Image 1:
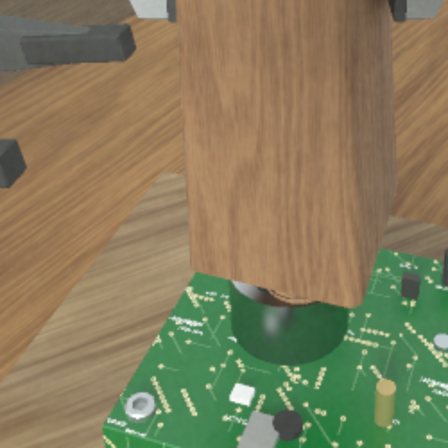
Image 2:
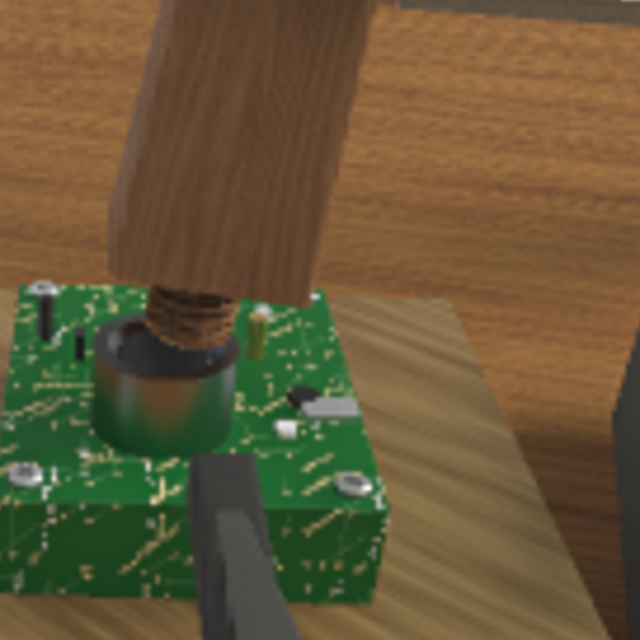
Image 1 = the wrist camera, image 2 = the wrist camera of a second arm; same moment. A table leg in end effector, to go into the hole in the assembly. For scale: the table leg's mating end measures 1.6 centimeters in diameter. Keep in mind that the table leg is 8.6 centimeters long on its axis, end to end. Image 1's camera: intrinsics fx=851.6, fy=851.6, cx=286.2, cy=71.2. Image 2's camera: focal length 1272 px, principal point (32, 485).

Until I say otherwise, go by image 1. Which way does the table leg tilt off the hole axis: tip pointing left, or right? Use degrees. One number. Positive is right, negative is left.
1.8
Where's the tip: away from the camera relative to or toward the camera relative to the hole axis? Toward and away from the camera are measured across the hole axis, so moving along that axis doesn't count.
toward
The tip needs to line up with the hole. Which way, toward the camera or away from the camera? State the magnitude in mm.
5 mm away
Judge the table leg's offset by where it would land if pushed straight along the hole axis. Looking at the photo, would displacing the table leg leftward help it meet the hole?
Yes
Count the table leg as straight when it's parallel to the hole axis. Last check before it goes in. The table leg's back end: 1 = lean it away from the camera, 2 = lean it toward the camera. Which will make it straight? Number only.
1
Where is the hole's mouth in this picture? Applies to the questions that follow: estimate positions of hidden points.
(289, 263)
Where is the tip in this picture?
(300, 274)
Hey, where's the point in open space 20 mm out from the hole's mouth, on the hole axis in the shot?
(288, 184)
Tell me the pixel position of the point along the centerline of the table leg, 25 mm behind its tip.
(296, 185)
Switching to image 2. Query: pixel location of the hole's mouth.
(165, 344)
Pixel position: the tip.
(186, 329)
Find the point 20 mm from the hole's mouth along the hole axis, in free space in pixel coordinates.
(172, 237)
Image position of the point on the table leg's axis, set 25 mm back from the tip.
(218, 195)
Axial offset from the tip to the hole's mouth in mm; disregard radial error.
1 mm
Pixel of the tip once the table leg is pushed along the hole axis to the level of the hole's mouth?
(185, 335)
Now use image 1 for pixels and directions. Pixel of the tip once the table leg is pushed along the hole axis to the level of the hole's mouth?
(300, 278)
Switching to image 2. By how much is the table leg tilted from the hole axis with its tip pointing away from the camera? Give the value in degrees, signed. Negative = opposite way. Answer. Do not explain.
-1.4
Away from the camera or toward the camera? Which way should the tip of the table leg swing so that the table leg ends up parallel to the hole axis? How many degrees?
1.4 deg away
